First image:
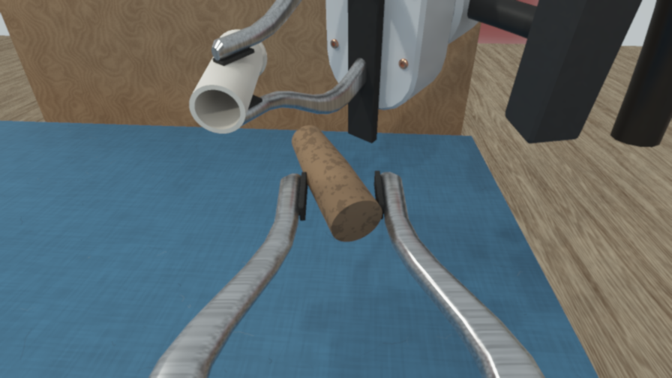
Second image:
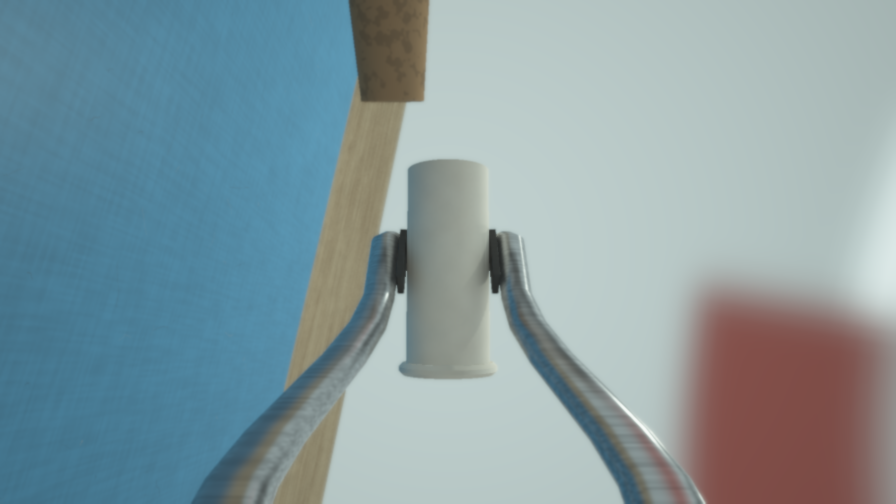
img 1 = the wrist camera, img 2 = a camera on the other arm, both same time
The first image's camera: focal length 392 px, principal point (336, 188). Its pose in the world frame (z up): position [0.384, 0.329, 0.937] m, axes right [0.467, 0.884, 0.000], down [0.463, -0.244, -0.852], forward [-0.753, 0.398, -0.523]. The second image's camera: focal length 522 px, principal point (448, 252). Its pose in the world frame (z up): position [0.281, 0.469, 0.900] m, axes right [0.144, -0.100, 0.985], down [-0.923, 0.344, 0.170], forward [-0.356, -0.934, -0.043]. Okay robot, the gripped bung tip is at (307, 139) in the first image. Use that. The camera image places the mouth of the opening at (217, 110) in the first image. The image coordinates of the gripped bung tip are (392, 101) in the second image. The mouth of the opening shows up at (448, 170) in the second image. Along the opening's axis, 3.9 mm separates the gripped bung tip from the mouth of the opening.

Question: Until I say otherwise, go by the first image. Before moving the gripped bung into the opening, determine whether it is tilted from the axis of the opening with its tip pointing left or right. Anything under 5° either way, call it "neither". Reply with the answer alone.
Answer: Left

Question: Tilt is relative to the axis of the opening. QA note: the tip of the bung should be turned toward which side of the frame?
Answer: Right
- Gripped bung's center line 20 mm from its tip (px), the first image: (328, 174)
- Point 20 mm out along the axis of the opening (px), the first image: (202, 145)
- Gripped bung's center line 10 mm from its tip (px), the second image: (390, 39)
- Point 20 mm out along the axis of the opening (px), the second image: (448, 86)
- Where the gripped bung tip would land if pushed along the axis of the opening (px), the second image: (392, 123)
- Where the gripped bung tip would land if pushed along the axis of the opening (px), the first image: (307, 132)
